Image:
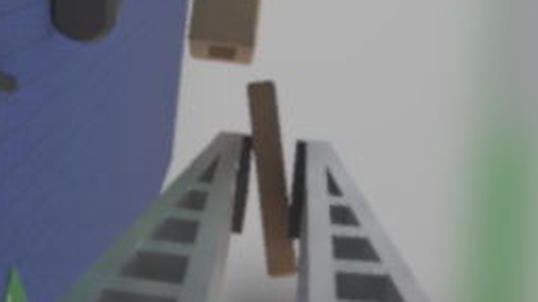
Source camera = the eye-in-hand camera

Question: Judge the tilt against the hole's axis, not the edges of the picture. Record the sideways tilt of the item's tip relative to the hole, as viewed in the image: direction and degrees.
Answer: Left, 12.3°
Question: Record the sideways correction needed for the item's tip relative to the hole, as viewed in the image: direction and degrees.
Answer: Right, 12.3°
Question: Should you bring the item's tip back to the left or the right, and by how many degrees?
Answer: The right, 12.3°
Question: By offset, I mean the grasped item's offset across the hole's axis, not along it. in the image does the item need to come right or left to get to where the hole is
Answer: left
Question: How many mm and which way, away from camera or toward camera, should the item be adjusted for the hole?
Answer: 10 mm away from the camera.
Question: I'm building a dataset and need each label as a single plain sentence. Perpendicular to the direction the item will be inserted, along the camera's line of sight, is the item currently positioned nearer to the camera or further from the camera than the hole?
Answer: It is positioned nearer to the camera.
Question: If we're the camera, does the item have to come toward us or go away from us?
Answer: away from us
